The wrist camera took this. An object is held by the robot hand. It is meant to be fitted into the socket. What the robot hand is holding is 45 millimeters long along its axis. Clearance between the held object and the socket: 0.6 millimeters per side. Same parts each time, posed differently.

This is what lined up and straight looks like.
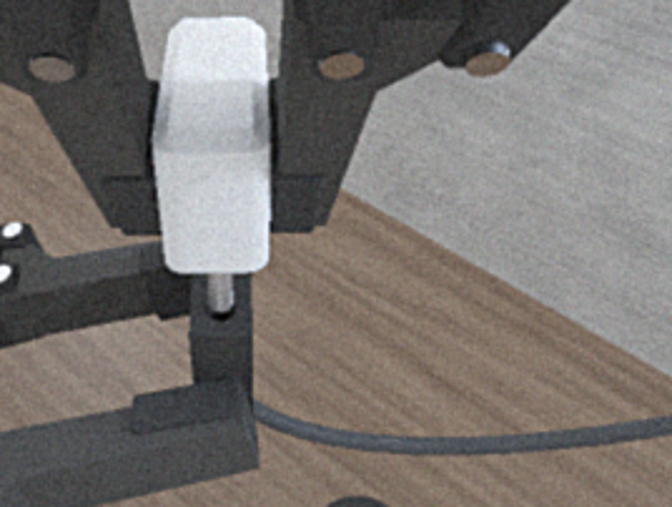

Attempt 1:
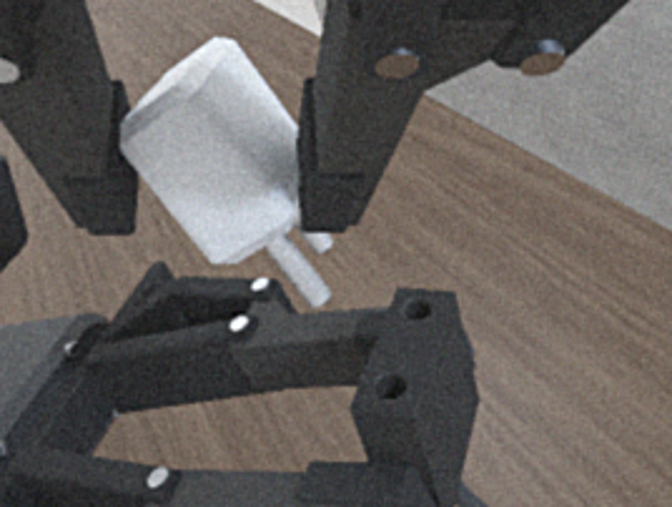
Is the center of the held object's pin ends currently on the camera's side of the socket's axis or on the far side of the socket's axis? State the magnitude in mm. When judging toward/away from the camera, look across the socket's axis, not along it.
Far side, 7.0 mm

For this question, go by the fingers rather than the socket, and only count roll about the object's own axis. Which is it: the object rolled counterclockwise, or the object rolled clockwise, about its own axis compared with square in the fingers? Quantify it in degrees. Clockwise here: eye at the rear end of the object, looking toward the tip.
Clockwise, 10°

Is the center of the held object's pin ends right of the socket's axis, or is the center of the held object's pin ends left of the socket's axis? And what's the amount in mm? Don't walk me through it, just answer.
Left, 10.3 mm

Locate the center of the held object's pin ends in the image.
(323, 272)

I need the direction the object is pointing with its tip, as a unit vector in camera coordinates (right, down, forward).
[0.59, 0.78, 0.21]

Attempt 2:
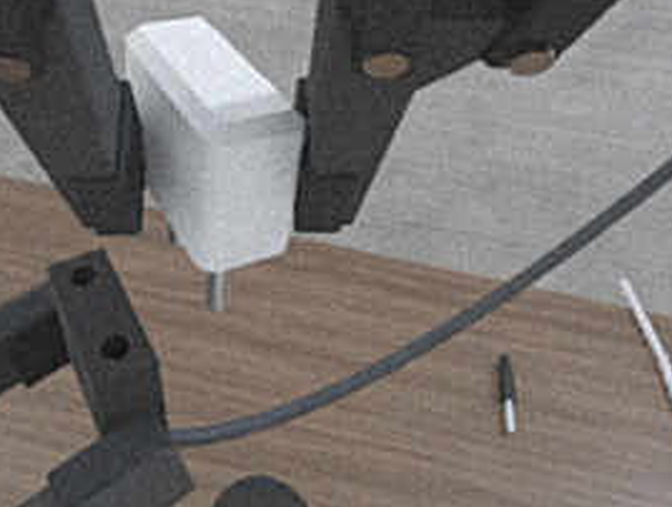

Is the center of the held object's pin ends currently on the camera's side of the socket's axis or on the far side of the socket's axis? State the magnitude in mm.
Far side, 5.0 mm

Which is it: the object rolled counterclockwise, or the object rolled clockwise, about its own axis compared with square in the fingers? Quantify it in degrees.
Counterclockwise, 27°

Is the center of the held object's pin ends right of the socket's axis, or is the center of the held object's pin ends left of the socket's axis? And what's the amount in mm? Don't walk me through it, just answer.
Right, 19.0 mm

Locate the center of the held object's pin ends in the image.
(195, 270)

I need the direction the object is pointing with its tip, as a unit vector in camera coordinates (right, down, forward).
[-0.09, 0.82, 0.56]

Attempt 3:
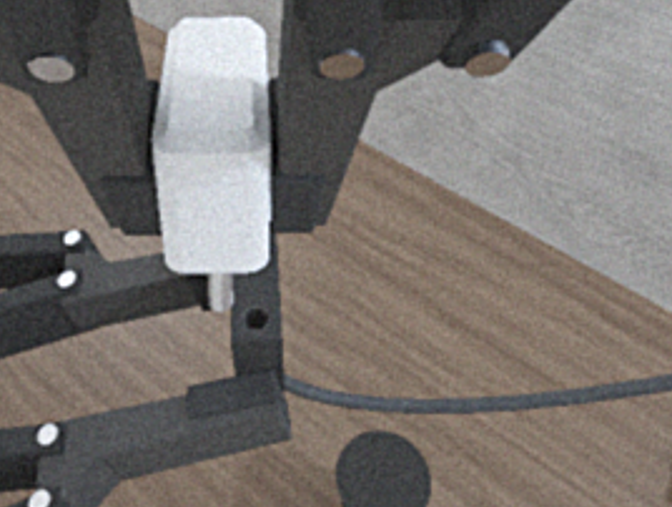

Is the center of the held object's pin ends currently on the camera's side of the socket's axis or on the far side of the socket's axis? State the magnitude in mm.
Camera's side, 14.5 mm

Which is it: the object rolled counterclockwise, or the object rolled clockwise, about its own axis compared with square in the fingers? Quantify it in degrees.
0°

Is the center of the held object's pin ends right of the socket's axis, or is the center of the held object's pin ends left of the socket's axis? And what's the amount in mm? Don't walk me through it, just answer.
Left, 6.7 mm

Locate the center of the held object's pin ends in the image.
(222, 266)

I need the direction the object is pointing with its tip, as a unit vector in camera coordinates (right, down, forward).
[0.00, 0.79, 0.61]

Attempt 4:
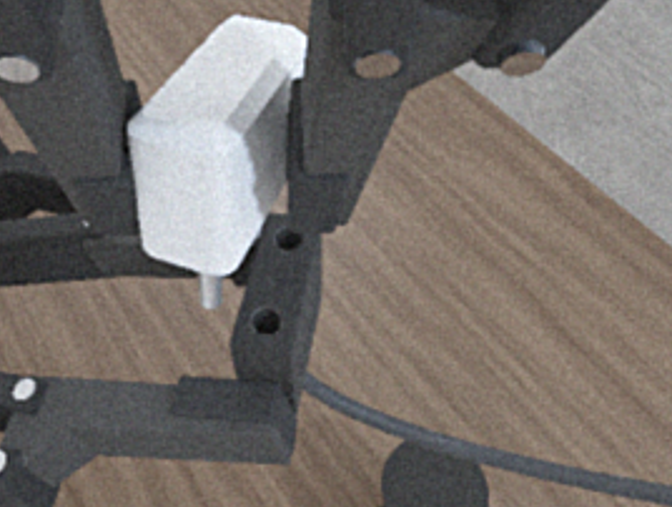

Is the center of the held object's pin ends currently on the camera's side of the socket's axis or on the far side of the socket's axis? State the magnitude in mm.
Far side, 2.7 mm

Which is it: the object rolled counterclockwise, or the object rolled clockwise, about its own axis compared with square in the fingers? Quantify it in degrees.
Clockwise, 23°

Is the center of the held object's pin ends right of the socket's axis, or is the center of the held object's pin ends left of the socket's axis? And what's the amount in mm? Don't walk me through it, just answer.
Left, 8.7 mm

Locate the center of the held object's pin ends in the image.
(231, 266)

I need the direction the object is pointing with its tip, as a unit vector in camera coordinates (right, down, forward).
[0.00, 0.79, 0.61]

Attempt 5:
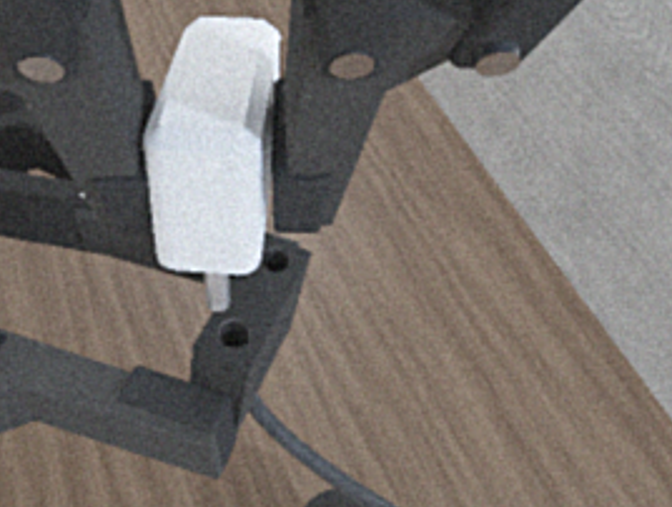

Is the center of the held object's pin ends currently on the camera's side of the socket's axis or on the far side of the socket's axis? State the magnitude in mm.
Far side, 2.7 mm

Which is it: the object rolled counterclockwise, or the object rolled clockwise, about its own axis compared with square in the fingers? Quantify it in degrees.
Clockwise, 7°

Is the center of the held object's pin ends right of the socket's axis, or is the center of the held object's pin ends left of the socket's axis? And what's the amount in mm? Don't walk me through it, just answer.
Left, 6.8 mm

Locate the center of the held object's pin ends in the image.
(225, 266)

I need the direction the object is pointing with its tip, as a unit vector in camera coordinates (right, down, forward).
[0.00, 0.79, 0.61]

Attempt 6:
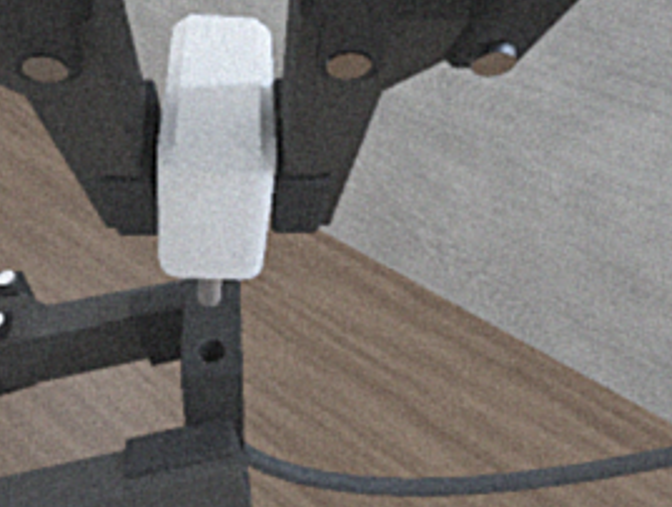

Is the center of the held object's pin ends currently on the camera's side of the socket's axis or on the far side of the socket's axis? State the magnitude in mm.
Far side, 3.7 mm

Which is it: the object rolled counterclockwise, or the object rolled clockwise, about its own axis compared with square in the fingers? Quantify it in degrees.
0°

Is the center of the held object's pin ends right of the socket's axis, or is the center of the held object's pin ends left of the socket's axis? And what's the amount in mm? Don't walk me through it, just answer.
Right, 0.2 mm

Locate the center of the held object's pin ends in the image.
(210, 258)

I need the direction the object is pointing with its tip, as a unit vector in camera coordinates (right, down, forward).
[-0.07, 0.73, 0.68]

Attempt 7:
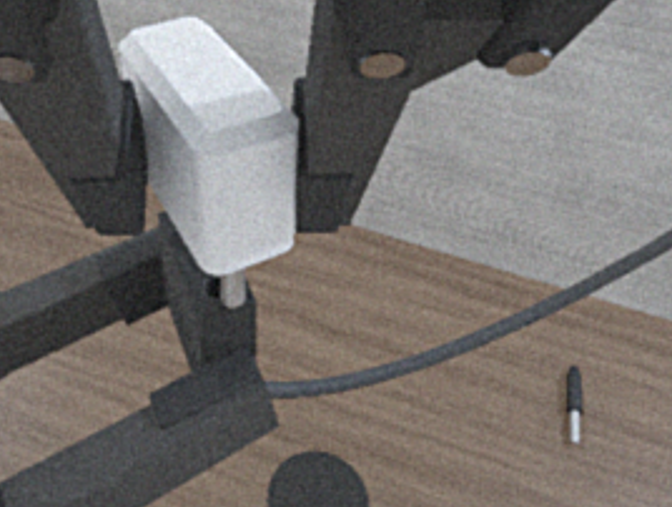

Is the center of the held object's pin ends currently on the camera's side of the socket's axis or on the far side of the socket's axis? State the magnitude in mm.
Camera's side, 5.3 mm

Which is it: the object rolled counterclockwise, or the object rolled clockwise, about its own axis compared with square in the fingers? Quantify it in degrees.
Counterclockwise, 26°

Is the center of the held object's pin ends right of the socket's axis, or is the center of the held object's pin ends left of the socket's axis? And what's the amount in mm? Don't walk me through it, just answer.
Right, 1.5 mm

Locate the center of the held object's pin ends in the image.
(211, 266)

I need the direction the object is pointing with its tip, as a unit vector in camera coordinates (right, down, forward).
[0.00, 0.79, 0.61]
